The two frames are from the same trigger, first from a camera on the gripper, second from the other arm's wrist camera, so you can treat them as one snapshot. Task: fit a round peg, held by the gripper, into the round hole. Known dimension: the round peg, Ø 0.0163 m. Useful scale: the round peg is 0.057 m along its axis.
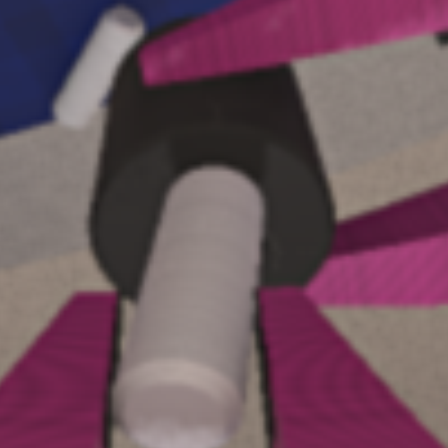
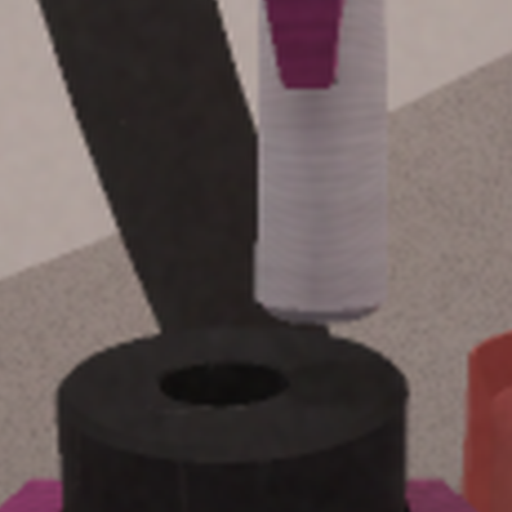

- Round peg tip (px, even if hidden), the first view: (215, 203)
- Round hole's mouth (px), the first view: (218, 237)
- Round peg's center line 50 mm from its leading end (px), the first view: (181, 383)
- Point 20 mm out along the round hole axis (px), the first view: (222, 297)
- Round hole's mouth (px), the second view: (223, 380)
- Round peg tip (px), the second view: (321, 313)
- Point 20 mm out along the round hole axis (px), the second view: (219, 233)
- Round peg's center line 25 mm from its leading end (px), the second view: (322, 119)
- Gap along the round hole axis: 9.2 mm
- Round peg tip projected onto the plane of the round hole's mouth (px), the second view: (322, 379)
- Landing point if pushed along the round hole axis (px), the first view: (213, 179)
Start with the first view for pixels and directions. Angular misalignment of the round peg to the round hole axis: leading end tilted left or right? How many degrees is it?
Right, 7°
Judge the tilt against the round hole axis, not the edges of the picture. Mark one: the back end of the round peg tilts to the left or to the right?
left
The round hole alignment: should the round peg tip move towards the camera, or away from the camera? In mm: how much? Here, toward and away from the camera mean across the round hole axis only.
Away, 12.5 mm
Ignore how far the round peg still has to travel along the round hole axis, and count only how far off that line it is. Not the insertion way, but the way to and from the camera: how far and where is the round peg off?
12.5 mm too close to the camera
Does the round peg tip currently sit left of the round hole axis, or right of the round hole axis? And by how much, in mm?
Left, 0.1 mm
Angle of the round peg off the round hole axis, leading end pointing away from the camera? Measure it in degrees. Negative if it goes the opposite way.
1
